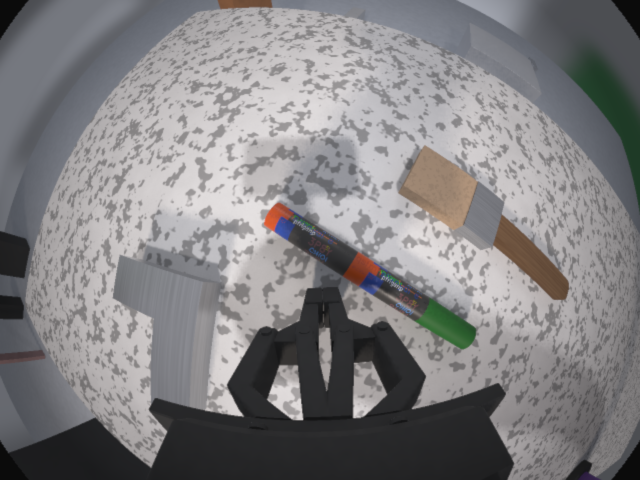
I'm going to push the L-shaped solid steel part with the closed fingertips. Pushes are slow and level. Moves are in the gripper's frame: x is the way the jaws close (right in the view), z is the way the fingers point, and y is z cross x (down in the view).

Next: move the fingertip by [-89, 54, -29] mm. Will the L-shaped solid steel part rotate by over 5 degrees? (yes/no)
yes
